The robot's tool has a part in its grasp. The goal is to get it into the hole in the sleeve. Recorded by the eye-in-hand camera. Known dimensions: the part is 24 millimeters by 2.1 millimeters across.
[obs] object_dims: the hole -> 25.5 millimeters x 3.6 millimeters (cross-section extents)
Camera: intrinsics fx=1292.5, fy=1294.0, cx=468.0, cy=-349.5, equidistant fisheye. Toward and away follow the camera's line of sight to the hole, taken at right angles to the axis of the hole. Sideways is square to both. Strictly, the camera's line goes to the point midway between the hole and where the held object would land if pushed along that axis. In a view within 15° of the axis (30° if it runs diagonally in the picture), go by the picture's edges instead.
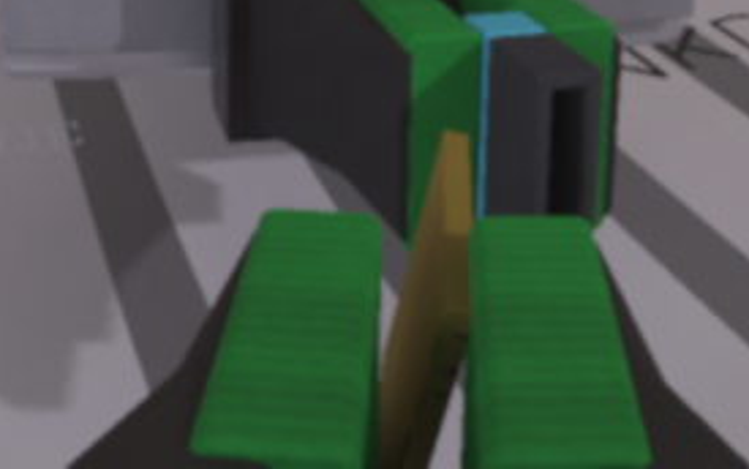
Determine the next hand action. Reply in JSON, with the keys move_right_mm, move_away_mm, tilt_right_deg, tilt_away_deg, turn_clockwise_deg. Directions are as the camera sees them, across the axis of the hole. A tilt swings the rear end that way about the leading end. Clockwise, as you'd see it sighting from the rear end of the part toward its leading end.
{"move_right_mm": 13.0, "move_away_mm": 13.2, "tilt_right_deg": 14, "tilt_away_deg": 11, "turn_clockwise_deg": -12}
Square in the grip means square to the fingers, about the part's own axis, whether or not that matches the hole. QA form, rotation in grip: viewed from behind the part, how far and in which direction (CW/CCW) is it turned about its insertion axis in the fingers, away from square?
12° CW
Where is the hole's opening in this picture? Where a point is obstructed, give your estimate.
[564, 205]
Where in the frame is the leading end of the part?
[423, 248]
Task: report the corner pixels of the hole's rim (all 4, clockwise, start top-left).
[554, 92], [586, 88], [573, 308], [542, 314]
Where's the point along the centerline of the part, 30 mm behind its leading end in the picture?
[418, 436]
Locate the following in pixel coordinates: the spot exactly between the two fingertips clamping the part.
[422, 368]
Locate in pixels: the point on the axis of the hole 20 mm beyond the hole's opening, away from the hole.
[652, 289]
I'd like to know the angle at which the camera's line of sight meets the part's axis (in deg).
27 degrees
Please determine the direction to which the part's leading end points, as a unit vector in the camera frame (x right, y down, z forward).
[-0.02, -0.01, 1.00]
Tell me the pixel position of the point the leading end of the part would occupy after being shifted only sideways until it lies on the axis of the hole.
[608, 248]
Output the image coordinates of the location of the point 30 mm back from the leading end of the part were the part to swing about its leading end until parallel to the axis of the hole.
[551, 423]
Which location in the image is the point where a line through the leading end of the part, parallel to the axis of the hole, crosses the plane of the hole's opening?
[391, 202]
